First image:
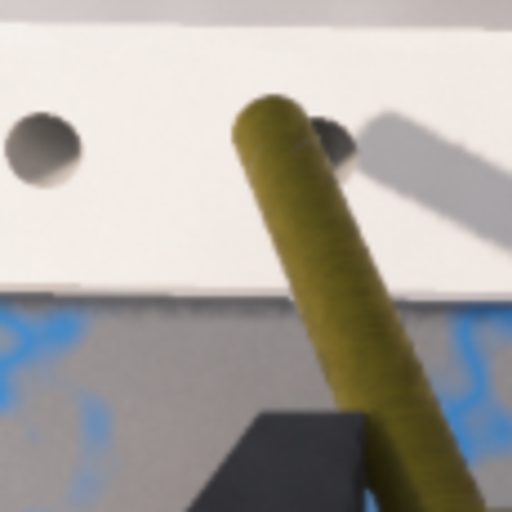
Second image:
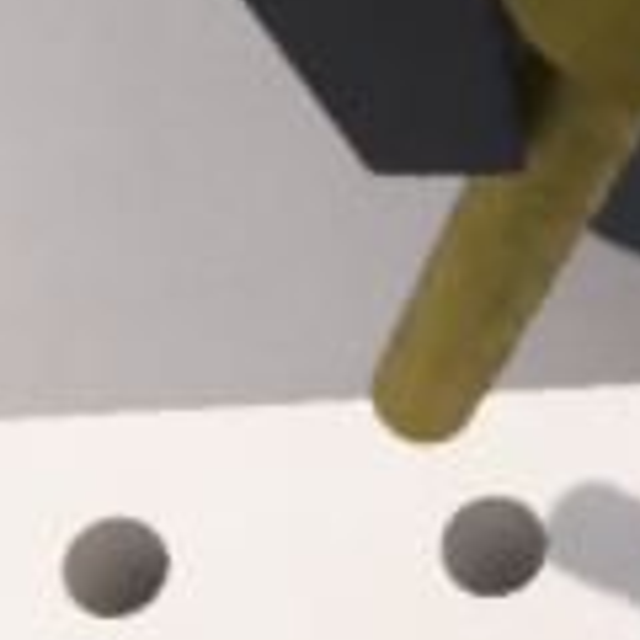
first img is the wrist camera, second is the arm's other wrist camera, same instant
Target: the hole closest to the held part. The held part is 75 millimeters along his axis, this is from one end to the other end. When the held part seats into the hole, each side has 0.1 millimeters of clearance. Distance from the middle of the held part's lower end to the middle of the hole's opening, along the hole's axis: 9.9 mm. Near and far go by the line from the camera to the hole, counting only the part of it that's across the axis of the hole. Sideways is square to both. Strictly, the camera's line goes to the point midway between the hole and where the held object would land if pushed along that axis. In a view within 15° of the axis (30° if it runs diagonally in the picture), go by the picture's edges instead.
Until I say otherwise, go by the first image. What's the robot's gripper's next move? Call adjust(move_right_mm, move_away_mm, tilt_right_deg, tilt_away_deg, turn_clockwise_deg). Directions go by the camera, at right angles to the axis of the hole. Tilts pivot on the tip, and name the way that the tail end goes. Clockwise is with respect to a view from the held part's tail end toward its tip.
adjust(4.1, 4.2, -19, 0, 0)
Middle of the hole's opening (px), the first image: (318, 155)
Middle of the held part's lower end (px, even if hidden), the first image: (269, 128)
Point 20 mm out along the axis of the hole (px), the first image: (285, 247)
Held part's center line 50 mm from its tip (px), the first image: (420, 482)
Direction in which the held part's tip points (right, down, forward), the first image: [-0.25, -0.35, 0.90]
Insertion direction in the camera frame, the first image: [0.05, -0.25, 0.97]
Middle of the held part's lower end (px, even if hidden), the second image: (422, 395)
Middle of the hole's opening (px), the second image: (493, 546)
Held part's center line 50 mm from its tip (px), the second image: (596, 71)
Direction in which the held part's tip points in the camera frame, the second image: [-0.28, 0.20, 0.94]
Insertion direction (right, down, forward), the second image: [0.03, 0.30, 0.95]
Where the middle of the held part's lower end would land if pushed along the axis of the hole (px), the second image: (451, 459)
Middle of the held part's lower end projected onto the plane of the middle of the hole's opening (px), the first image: (286, 87)
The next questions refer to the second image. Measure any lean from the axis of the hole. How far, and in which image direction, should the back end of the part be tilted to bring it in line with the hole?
13.7° to the left
